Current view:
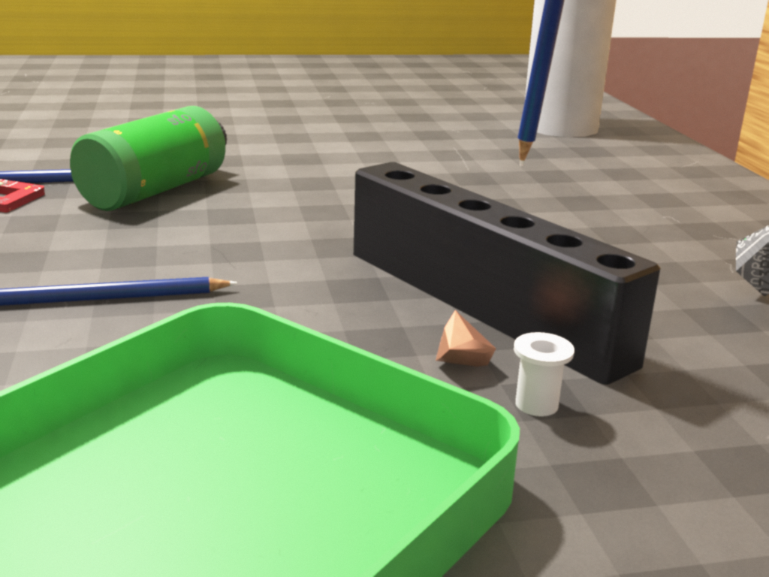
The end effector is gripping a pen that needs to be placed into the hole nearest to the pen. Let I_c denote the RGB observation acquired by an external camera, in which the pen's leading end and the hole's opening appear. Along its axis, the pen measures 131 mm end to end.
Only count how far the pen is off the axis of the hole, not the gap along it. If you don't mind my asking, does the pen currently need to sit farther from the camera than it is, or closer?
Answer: closer

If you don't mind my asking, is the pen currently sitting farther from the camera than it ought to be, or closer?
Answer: farther

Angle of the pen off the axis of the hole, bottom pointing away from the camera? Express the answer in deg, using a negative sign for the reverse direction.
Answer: +5

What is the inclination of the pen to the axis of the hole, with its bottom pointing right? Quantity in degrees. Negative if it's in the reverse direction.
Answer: -5

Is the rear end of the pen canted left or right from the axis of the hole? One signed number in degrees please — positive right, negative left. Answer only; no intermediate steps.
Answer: +5
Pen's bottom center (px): [520, 166]
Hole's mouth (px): [517, 221]
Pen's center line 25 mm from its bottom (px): [532, 107]
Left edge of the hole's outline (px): [500, 220]
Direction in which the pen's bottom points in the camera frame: [-0.11, 0.86, 0.50]
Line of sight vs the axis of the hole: 70 degrees
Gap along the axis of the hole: 21 mm
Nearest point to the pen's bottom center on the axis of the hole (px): [522, 172]
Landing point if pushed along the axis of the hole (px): [515, 215]
